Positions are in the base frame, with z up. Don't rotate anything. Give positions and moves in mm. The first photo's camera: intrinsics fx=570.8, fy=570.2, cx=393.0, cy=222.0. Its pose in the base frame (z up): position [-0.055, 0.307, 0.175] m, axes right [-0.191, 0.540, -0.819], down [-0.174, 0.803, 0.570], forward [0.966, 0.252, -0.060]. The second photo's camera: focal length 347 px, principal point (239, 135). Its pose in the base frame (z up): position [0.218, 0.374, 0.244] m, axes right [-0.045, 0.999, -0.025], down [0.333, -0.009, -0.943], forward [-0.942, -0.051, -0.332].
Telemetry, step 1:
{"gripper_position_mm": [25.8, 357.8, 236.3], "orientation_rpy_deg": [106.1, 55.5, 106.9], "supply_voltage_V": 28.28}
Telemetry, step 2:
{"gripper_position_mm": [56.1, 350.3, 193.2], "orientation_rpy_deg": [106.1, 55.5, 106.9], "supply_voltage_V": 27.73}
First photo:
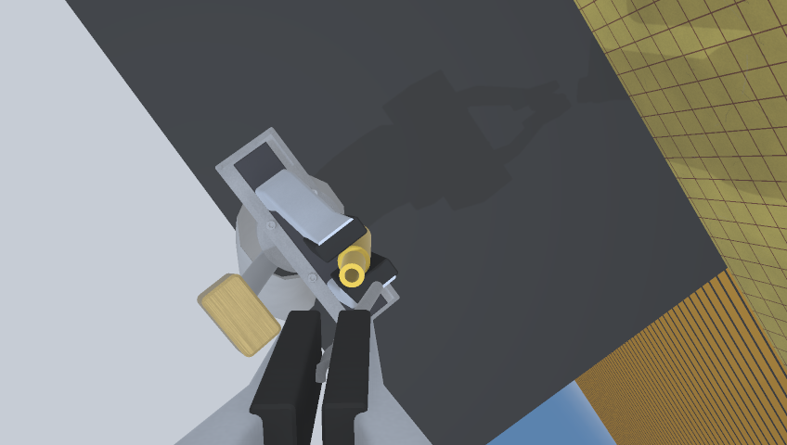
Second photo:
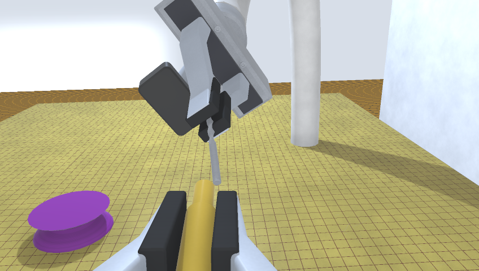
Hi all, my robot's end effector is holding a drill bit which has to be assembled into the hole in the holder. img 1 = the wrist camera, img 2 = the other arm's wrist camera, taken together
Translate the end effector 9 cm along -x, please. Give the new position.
[-33.9, 350.3, 193.2]
